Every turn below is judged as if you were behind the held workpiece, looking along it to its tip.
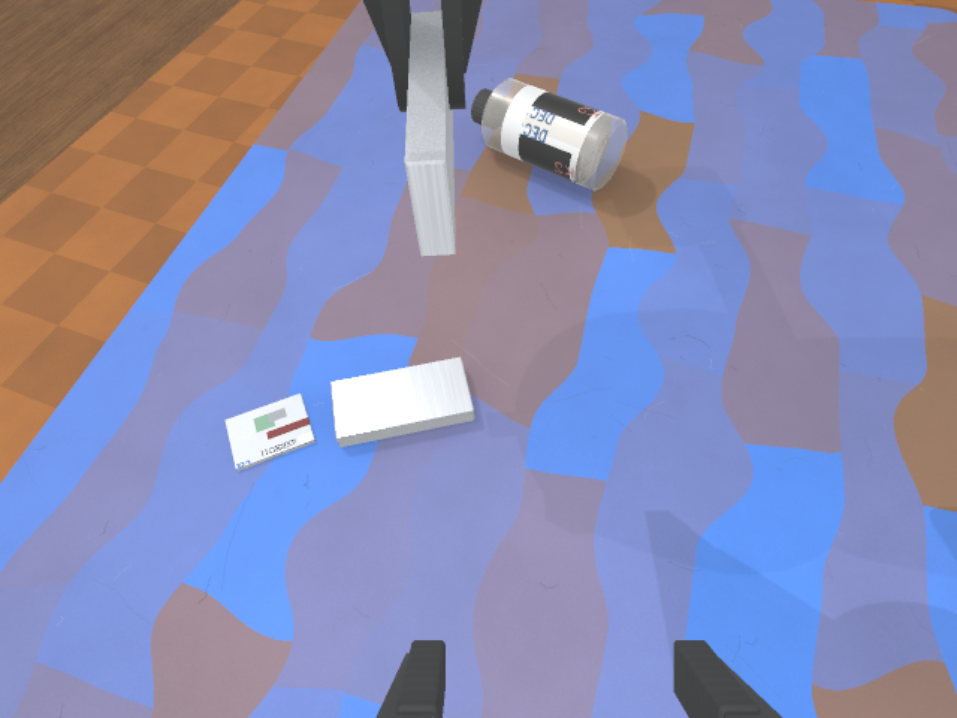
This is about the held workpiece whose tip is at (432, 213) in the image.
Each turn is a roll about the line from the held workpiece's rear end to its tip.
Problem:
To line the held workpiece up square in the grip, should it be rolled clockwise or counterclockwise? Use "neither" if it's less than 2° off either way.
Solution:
neither

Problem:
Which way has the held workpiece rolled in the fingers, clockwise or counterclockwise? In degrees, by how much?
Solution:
clockwise, 0.7°

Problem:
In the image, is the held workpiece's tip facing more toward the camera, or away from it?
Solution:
toward
